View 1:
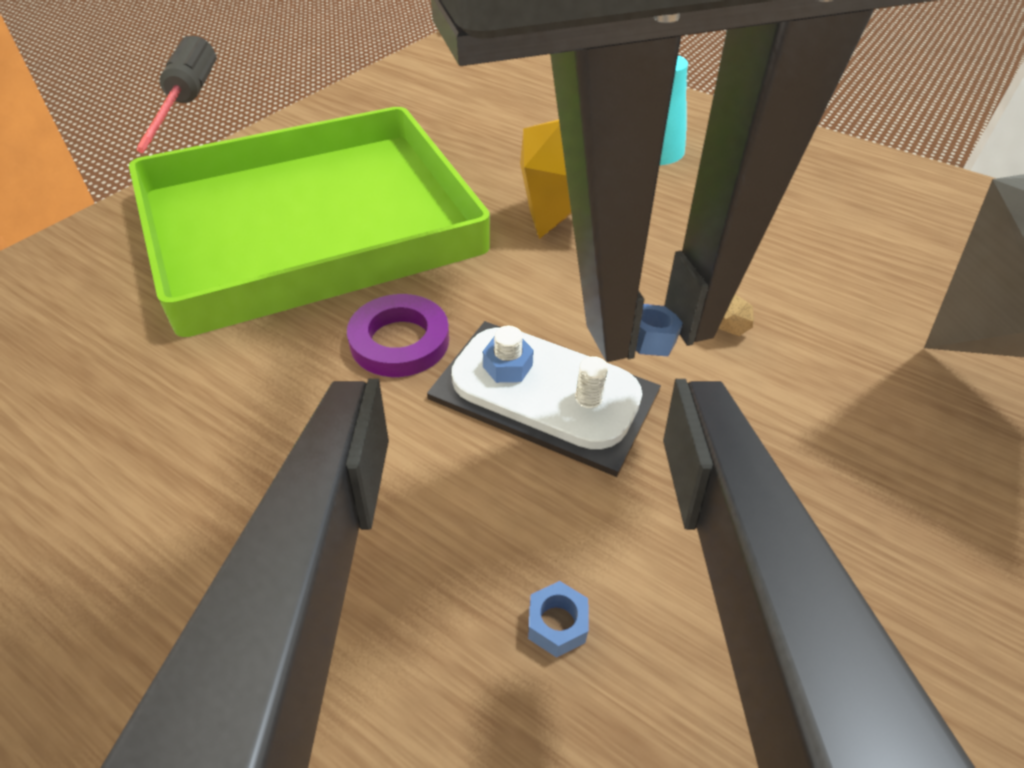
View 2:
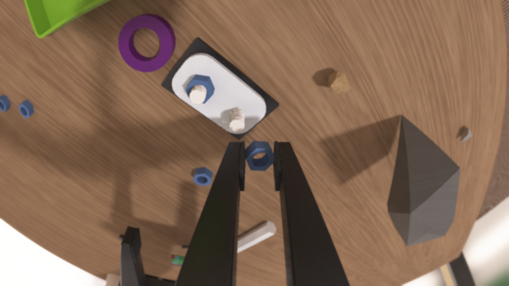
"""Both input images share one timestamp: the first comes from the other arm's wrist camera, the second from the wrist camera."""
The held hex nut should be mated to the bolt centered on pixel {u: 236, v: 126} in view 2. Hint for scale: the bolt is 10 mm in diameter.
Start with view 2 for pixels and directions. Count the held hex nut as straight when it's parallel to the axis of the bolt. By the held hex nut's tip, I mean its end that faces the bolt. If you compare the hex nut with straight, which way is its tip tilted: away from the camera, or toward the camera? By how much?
Away from the camera, 7 degrees

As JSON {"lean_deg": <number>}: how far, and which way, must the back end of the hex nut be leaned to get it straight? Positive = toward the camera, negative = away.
{"lean_deg": -7}

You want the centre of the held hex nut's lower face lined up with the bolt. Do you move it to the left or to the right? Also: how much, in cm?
1.3 cm left

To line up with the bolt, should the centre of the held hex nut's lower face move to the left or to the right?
left

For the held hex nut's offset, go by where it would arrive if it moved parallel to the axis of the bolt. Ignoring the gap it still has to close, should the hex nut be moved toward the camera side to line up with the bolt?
Yes

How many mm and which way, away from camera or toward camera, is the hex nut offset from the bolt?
8 mm away from the camera.

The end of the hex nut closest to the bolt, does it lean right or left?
It leans left.

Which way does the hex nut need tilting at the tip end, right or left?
Right
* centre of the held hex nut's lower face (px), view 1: [647, 340]
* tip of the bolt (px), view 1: [593, 366]
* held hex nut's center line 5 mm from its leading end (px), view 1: [652, 327]
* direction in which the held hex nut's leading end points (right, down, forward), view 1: [-0.14, 0.78, 0.61]
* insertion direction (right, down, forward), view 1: [-0.02, 0.67, 0.74]
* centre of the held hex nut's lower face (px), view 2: [257, 151]
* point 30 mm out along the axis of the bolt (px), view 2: [235, 158]
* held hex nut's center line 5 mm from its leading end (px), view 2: [259, 156]
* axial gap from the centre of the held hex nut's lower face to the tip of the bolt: 1.6 cm
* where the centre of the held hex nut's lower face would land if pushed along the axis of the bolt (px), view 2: [257, 135]
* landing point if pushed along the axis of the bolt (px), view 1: [639, 375]
